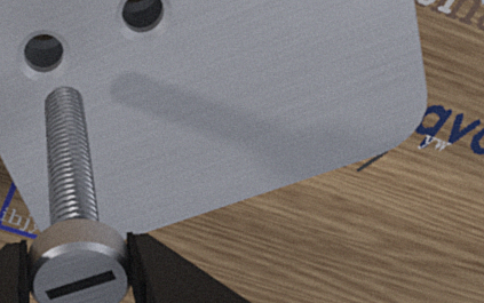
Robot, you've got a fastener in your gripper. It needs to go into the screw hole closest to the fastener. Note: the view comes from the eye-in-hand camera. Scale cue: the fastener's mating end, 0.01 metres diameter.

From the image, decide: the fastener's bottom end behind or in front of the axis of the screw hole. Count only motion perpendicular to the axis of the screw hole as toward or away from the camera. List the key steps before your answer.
Tip at (63, 102), screw hole at (43, 56)
Gap along the axis ≈ 20.1 mm
Pushed straight in, it lands at (61, 68)
Its miss has a component of 13.5 px away from the viewer
Scale that way ≈ 3.54 px/mm
Offset = 13.5 / 3.54 = 3.8 mm
Answer: behind

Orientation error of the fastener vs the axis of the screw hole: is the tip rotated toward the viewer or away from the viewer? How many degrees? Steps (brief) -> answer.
If it were straight, the fastener would be seen about 26° from end-on
It's seen about 30° from end-on
Its tail end leans 30 - 26 = 4° away from the viewer, so its tip points toward the viewer
Answer: 4° toward

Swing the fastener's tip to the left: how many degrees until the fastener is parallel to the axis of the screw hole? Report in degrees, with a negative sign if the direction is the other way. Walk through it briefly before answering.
Tip at (63, 102)
50 mm back along its center line: (75, 228)
If it were straight, that would be at (70, 215)
The difference has a component of 3.9 px to the right
At about 5.08 px/mm, that's 3.9 / 5.08 = 0.8 mm
Its tail end leans asin(0.8 / 50) = 1° that way, so its tip points to the left
Answer: -1

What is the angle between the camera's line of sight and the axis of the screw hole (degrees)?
23
